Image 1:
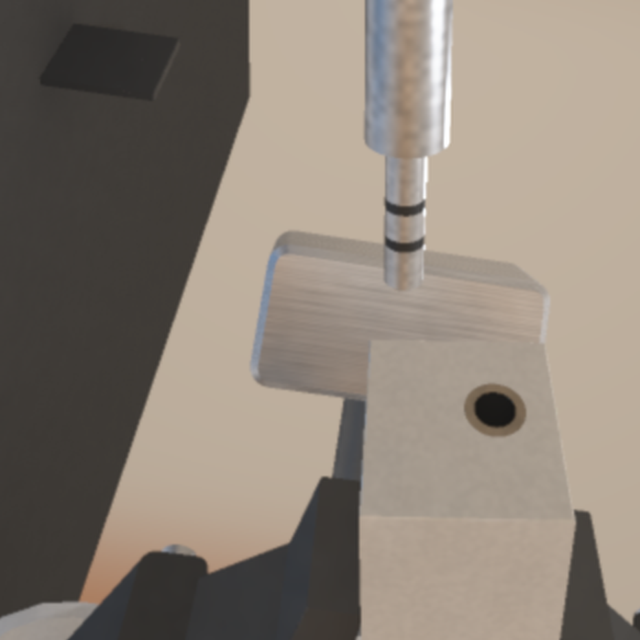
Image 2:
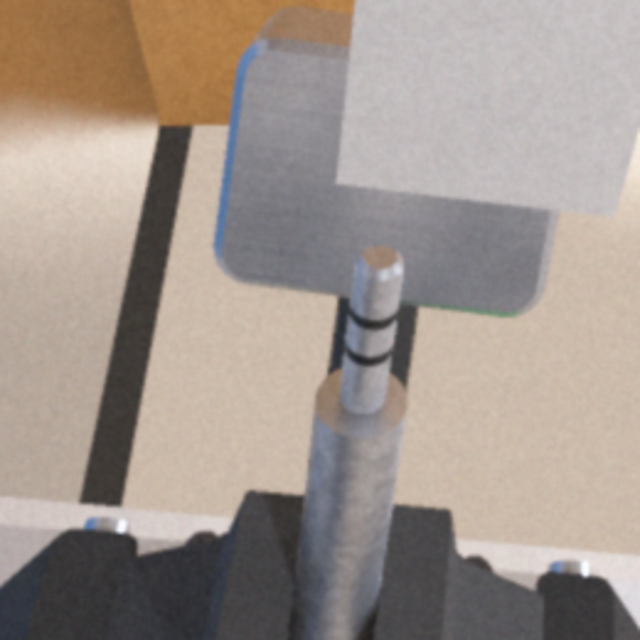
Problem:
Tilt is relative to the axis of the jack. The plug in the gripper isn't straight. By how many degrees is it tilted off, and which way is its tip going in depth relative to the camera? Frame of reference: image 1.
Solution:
9°, tip toward the camera
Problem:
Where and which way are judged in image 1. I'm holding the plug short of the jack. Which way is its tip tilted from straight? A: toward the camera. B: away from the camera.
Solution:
A
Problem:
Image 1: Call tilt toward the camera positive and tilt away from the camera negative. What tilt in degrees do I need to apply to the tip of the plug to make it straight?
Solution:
-9°
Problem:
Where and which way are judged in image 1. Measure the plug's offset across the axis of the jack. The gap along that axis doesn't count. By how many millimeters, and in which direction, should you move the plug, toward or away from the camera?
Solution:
2.1 mm toward the camera
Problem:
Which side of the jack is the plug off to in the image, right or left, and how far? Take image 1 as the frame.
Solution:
Left, 8.7 mm
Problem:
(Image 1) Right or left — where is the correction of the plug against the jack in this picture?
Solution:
Right
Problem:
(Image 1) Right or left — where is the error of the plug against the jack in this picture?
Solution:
Left
